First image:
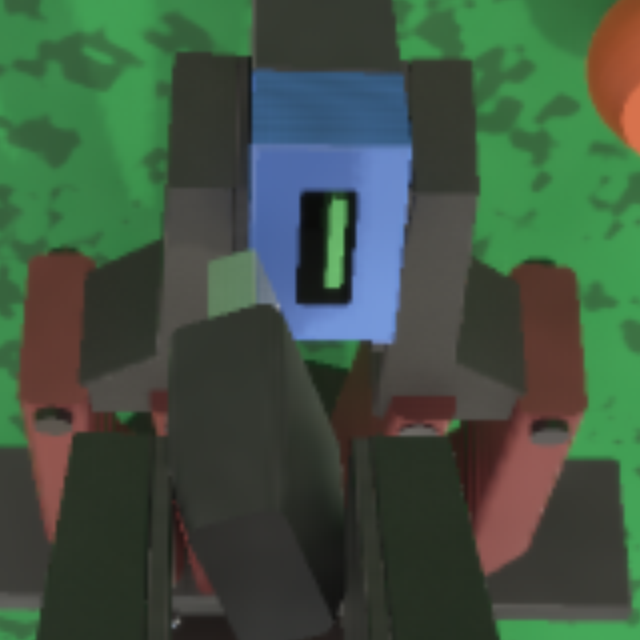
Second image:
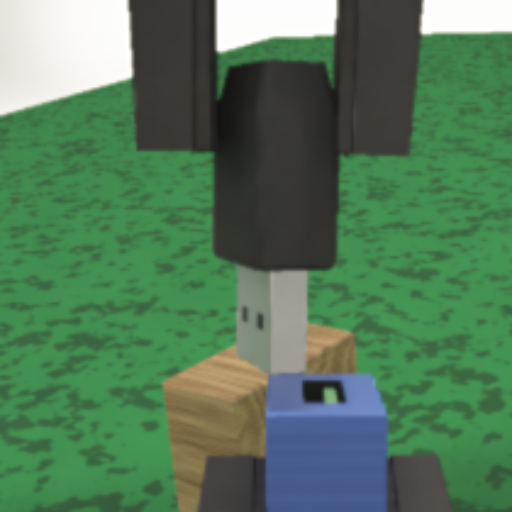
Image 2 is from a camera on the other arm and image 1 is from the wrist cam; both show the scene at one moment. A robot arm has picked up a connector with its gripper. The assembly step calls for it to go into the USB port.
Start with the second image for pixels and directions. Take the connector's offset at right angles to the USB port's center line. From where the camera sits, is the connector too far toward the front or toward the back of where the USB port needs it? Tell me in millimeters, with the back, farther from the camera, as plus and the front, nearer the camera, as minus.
-3.6 mm
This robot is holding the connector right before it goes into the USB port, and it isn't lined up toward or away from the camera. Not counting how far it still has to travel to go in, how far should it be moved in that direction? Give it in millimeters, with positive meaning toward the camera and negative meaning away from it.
-3.6 mm
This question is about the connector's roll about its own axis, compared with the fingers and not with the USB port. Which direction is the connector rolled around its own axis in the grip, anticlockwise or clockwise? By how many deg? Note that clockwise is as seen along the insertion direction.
21° anticlockwise
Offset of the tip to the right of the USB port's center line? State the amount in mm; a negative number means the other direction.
-6.4
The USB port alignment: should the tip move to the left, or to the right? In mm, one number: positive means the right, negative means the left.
6.4
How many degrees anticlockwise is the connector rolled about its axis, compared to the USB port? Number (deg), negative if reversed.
21
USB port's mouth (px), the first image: (326, 248)
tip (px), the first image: (253, 306)
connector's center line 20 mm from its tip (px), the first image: (258, 456)
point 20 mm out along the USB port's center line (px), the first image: (334, 392)
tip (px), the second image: (270, 365)
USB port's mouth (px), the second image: (323, 391)
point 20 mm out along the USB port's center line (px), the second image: (324, 225)
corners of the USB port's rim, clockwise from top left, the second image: (301, 380), (341, 380), (347, 403), (303, 403)
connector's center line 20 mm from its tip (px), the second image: (273, 192)
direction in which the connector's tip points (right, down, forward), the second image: [-0.02, 0.98, 0.21]
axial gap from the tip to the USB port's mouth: 4.0 mm
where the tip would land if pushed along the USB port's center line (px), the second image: (270, 398)
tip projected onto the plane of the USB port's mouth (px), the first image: (253, 279)
